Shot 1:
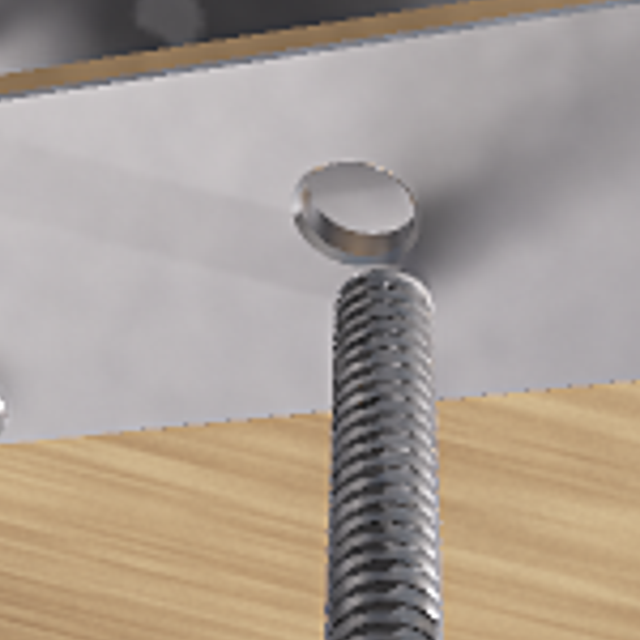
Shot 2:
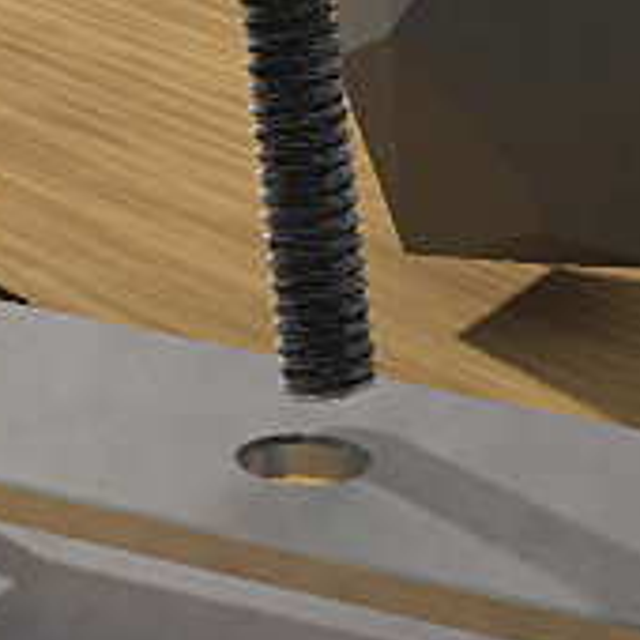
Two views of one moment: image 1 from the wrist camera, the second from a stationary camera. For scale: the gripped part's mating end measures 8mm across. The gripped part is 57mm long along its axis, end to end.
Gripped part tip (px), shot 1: (384, 304)
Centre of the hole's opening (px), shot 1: (355, 214)
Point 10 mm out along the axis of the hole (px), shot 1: (328, 300)
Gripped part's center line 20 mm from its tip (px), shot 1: (384, 500)
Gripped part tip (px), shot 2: (329, 389)
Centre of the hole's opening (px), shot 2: (303, 458)
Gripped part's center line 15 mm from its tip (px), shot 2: (308, 198)
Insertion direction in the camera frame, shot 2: [-0.03, 0.93, 0.35]
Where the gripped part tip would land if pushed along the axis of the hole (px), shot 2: (327, 430)
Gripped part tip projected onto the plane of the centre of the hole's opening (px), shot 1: (392, 275)
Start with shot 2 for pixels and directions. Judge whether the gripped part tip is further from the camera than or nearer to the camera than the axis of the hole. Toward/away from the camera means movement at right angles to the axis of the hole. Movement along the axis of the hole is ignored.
Further
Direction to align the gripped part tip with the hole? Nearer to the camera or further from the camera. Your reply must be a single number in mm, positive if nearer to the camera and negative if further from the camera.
+6.2
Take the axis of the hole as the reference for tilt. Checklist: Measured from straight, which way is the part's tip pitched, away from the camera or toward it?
The tip is pitched 7° toward the camera.
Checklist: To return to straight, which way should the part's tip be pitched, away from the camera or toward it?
The tip should be pitched 7° away from the camera.
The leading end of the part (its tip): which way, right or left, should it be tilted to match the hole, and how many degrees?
Left, 8°
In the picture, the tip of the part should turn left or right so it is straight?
left
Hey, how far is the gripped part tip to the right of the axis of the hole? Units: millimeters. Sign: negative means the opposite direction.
+1.7
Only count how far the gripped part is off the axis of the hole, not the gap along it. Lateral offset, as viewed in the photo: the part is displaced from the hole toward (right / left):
Right
